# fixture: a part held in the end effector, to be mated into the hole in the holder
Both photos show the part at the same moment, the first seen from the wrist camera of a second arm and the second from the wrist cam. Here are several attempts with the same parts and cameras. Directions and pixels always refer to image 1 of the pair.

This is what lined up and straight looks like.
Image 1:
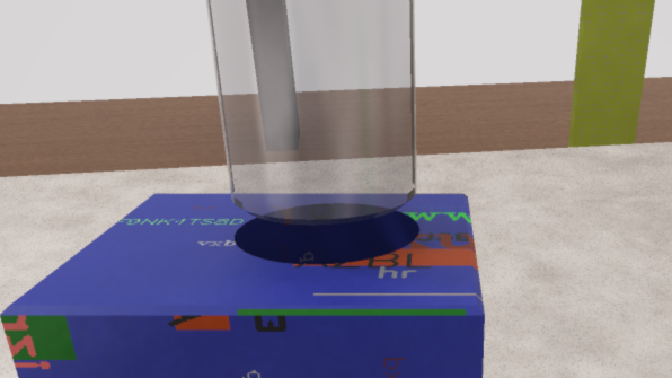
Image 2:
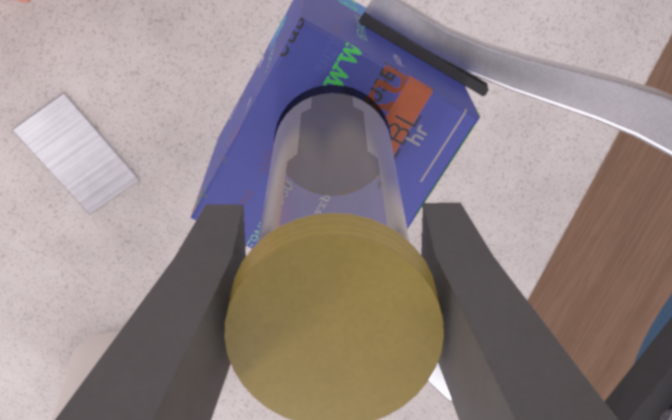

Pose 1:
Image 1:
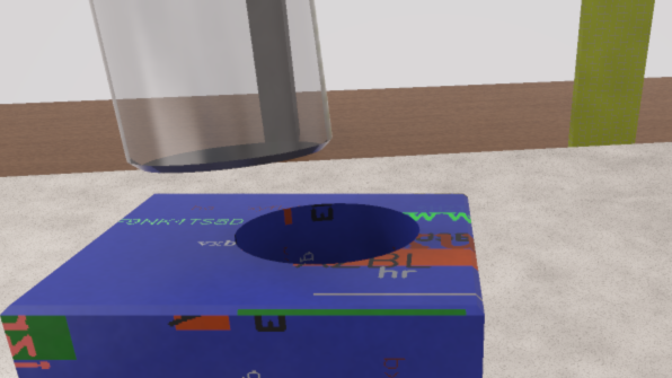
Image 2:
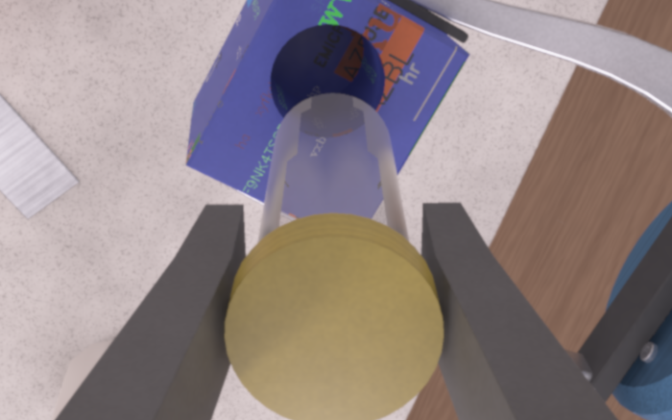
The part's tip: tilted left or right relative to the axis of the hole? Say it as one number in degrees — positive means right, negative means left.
3
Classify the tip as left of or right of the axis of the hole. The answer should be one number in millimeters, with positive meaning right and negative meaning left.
-11
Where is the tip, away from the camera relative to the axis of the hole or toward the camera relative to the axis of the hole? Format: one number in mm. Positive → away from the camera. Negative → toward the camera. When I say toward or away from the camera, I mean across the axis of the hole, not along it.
-3
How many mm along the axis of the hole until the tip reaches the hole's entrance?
11 mm

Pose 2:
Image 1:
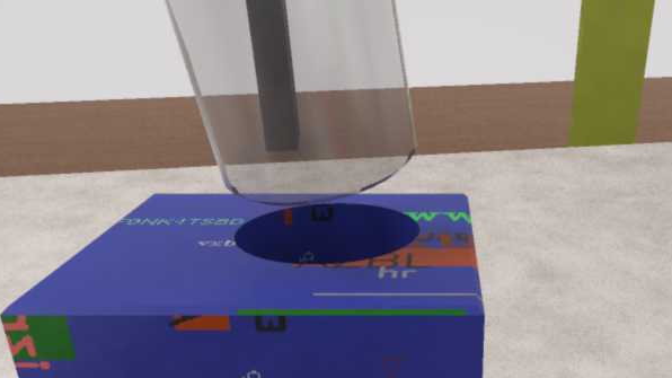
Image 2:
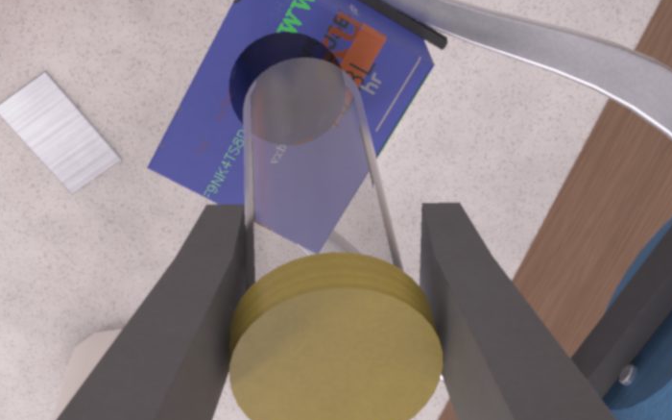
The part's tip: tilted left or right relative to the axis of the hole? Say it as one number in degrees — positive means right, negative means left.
9
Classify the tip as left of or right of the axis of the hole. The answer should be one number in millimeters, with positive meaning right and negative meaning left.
0
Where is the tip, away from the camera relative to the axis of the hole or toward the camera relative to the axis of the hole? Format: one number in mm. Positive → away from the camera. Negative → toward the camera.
-4
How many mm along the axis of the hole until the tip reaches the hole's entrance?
10 mm
